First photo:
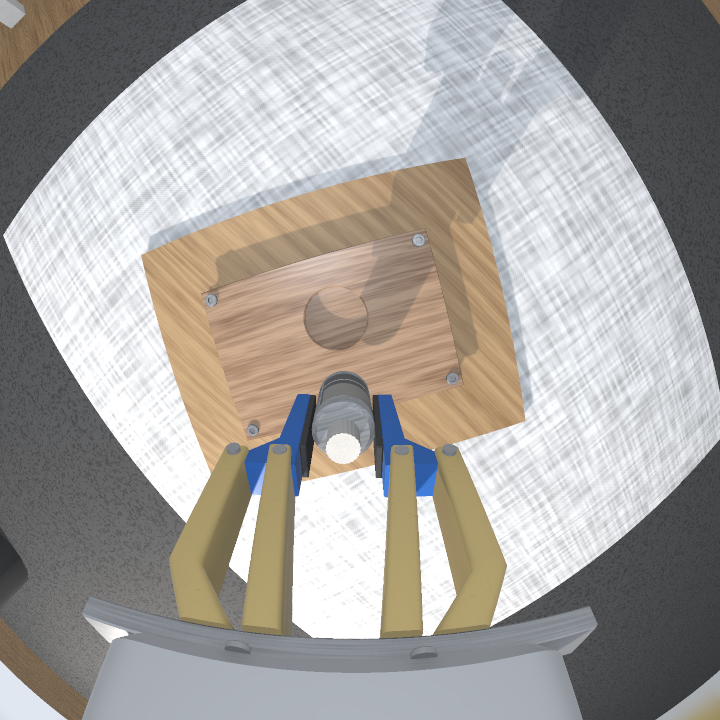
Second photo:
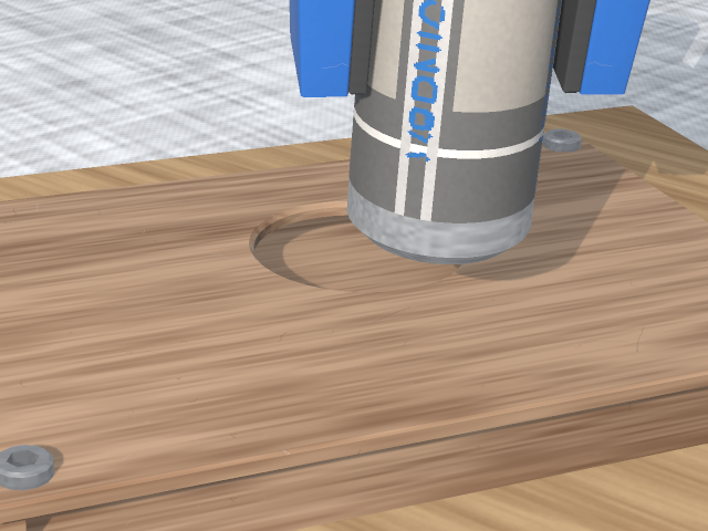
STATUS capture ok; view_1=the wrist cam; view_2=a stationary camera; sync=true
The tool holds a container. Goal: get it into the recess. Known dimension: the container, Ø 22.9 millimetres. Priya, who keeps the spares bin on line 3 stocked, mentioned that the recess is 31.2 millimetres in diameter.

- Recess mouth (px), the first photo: [335, 318]
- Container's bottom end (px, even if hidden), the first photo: [344, 393]
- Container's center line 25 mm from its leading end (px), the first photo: [343, 413]
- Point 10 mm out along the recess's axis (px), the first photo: [334, 319]
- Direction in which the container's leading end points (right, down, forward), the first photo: [-0.02, -0.25, 0.97]
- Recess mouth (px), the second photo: [359, 243]
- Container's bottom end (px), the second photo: [437, 228]
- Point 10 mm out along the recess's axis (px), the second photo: [361, 181]
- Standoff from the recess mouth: 17.3 mm
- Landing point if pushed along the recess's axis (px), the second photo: [429, 350]
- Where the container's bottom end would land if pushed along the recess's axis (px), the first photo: [345, 384]
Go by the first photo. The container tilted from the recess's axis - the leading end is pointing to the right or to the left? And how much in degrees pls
Left, 1°
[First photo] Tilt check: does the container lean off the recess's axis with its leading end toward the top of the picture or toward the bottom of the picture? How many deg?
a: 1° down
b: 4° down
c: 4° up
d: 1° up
c
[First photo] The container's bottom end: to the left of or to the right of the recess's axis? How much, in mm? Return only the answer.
Right, 4.5 mm
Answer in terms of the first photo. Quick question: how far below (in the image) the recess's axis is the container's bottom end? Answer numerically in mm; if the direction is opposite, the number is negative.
33.8
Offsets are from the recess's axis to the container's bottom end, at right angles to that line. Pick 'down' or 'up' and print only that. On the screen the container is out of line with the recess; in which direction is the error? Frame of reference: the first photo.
down
